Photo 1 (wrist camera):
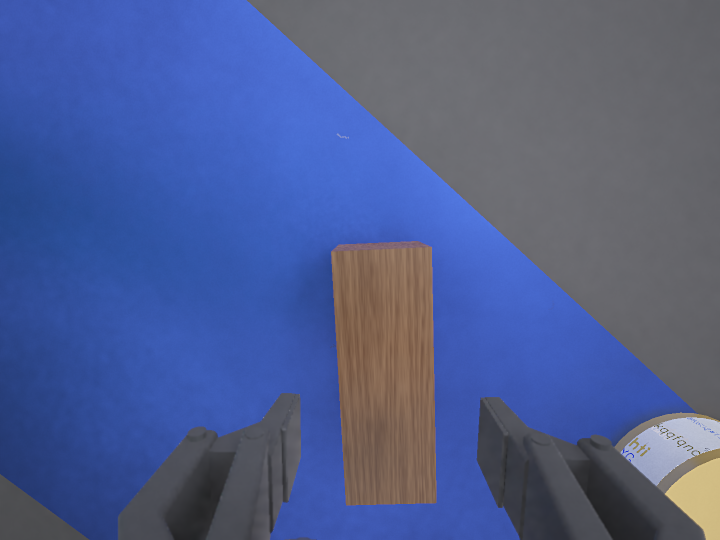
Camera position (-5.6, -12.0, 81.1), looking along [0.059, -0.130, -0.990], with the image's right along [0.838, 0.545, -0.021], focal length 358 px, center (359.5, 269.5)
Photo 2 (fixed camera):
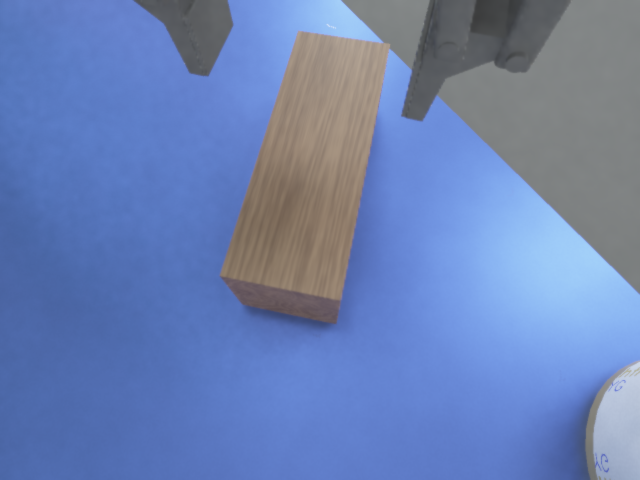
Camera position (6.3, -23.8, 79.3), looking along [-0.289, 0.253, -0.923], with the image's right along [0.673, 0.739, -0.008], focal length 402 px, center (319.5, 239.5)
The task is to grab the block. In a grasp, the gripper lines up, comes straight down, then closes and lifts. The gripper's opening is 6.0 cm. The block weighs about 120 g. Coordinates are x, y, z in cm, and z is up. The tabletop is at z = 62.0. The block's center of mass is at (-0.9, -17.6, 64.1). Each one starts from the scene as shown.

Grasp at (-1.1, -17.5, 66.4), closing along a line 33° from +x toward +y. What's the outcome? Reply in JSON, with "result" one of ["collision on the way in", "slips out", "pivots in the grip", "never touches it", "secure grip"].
{"result": "never touches it"}

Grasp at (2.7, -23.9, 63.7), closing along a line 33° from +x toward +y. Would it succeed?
No.

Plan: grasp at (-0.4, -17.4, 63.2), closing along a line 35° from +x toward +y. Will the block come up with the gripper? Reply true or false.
true

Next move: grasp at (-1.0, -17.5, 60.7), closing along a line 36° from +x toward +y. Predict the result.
A finger hits the table on the way in.

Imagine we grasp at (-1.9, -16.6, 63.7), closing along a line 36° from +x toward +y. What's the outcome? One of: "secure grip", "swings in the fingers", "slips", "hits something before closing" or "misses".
secure grip

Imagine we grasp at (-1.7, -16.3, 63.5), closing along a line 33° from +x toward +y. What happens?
It's held firmly, and lifts cleanly.

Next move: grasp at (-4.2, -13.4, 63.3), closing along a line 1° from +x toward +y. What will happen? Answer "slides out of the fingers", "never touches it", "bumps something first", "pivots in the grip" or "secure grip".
bumps something first

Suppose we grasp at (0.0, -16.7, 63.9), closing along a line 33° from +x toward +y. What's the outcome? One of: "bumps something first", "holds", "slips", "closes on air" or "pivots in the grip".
bumps something first

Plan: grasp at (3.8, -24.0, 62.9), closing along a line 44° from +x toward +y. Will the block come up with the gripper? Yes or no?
No
